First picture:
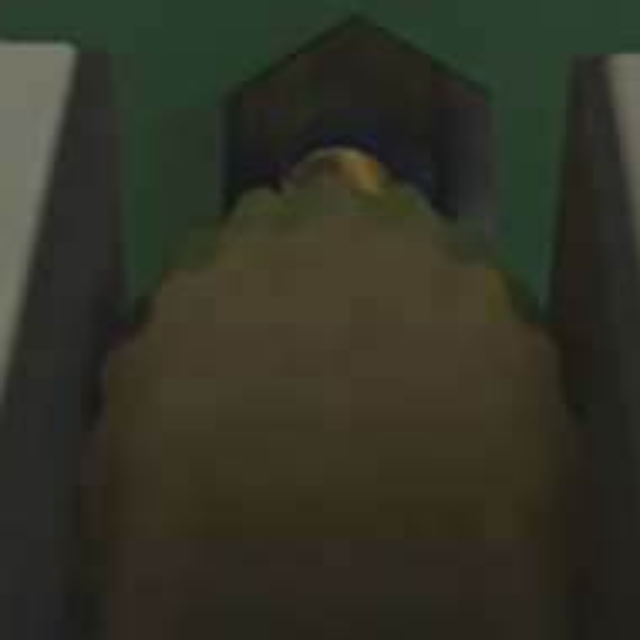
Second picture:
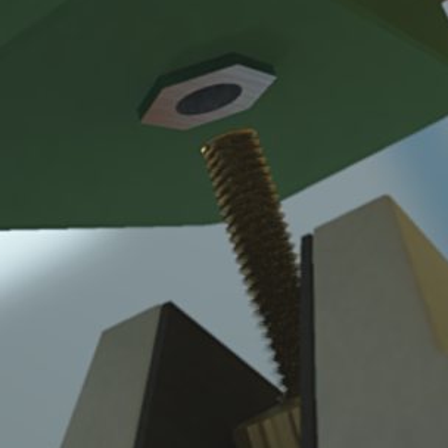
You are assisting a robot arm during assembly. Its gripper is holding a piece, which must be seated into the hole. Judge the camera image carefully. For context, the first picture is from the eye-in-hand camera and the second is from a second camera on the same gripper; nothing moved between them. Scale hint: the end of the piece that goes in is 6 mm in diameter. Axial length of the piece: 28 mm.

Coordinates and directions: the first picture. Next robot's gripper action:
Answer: Tilt the piece's back end 2° further from the camera, pivoting on its tip. Move the piece 0.9 mm to the right. Then slide it straight in.
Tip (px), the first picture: x=339, y=217
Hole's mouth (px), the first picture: x=358, y=183
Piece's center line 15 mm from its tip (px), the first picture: x=337, y=335
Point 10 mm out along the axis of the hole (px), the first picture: x=360, y=255
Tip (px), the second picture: x=228, y=139
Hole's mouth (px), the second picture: x=209, y=99
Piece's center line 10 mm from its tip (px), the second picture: x=260, y=238
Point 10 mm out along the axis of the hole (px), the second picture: x=236, y=191
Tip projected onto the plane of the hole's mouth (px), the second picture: x=215, y=95
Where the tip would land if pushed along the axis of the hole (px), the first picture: x=339, y=184
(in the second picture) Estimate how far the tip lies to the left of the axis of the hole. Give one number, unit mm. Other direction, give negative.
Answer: -0.7
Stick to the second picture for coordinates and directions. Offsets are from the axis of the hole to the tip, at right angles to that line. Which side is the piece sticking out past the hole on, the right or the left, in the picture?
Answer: right
